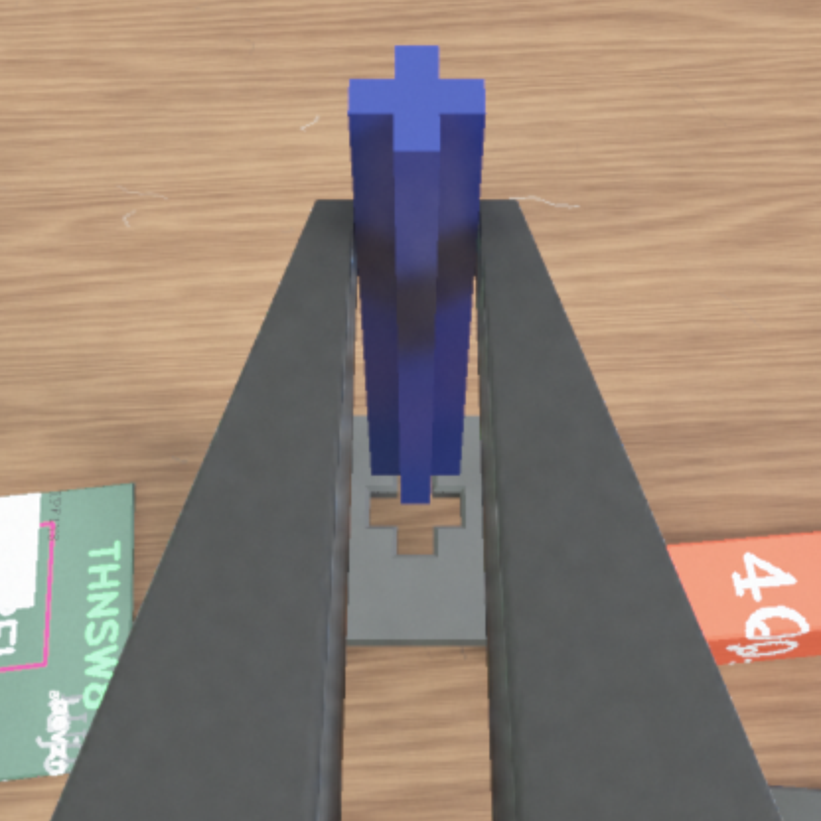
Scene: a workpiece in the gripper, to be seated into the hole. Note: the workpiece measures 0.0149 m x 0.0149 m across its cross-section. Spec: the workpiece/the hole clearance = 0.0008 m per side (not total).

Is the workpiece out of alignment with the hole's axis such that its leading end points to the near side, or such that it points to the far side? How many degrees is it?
0.1° to the near side
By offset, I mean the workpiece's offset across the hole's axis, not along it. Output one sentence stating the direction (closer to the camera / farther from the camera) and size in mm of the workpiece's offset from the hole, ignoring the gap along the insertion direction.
The workpiece is 0.7 mm farther from the camera.
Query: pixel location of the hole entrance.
x=415, y=507
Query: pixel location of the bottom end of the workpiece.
x=415, y=461
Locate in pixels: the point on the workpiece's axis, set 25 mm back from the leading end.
x=415, y=394
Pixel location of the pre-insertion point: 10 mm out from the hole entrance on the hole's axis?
x=415, y=485
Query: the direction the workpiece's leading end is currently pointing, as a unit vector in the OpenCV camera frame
[0.00, 0.61, 0.79]
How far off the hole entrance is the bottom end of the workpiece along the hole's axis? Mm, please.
18.4 mm
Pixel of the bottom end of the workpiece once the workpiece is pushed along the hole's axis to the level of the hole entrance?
x=415, y=503
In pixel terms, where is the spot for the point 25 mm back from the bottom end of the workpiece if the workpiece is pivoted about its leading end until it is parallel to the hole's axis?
x=415, y=394
